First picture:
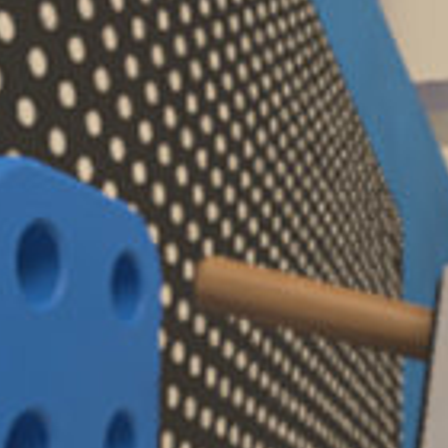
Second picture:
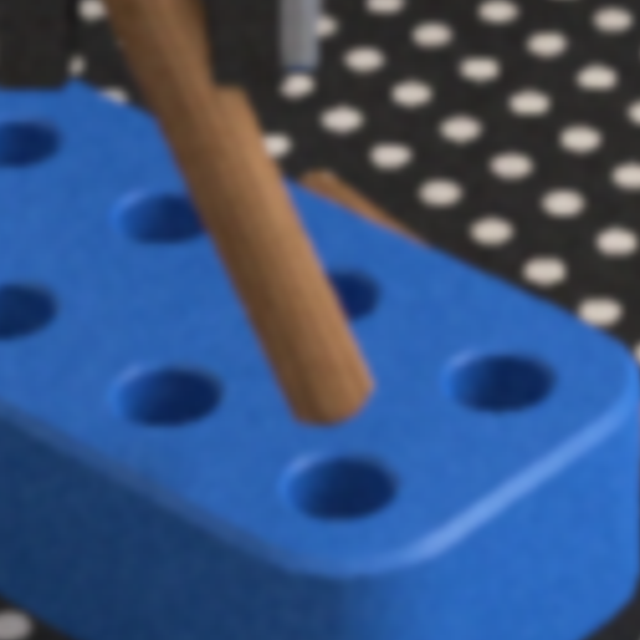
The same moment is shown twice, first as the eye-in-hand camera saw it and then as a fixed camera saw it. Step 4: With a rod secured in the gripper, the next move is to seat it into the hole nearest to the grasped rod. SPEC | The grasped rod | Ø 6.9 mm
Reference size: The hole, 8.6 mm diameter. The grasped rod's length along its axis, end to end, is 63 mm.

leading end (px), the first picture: (194, 279)
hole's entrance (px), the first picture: (129, 288)
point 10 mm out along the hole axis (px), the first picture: (208, 282)
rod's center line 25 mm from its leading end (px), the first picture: (389, 326)
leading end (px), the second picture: (336, 408)
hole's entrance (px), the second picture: (340, 484)
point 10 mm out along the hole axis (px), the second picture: (337, 380)
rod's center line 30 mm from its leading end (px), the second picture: (194, 96)
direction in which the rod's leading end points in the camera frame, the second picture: [0.35, 0.86, 0.36]
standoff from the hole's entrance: 8.0 mm
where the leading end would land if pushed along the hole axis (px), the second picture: (338, 491)
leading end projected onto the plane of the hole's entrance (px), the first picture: (132, 284)
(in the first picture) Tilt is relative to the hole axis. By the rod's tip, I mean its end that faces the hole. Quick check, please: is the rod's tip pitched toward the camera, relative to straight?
Yes
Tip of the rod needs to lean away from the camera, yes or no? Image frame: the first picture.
Yes
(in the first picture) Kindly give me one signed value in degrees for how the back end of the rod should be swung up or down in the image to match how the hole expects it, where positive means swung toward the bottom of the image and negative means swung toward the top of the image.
-18°
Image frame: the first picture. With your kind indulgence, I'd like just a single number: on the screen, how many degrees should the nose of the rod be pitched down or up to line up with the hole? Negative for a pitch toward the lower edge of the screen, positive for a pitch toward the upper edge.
-18°
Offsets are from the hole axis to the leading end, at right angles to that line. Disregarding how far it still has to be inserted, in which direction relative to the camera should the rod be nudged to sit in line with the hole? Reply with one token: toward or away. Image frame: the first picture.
toward
